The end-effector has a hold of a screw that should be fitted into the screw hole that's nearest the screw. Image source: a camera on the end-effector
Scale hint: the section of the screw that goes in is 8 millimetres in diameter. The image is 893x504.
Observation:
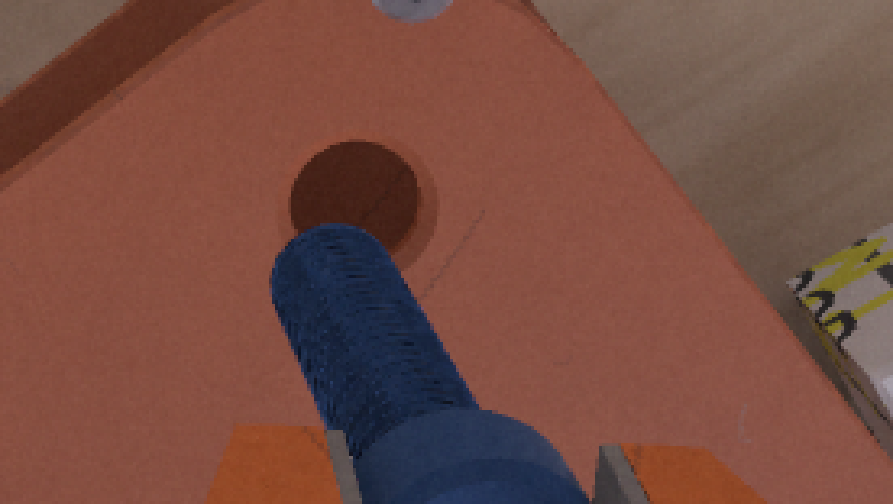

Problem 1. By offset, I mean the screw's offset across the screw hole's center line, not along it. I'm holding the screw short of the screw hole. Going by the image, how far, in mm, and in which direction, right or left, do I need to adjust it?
3 mm, right
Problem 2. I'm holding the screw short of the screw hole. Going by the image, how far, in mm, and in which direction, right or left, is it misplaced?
3 mm, left
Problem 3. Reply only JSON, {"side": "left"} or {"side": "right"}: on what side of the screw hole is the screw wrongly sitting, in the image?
{"side": "left"}
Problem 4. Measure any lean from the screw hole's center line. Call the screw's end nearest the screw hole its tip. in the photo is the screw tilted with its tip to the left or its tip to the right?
left
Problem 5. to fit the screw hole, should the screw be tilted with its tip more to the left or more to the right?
right
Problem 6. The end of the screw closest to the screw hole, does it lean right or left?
It leans left.
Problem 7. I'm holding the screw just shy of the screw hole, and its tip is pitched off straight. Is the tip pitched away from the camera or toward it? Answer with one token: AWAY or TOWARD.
TOWARD
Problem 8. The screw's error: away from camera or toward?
Toward the camera.
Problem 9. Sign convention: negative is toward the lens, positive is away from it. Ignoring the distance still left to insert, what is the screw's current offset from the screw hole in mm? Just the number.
-2
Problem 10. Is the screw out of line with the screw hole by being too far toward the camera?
Yes
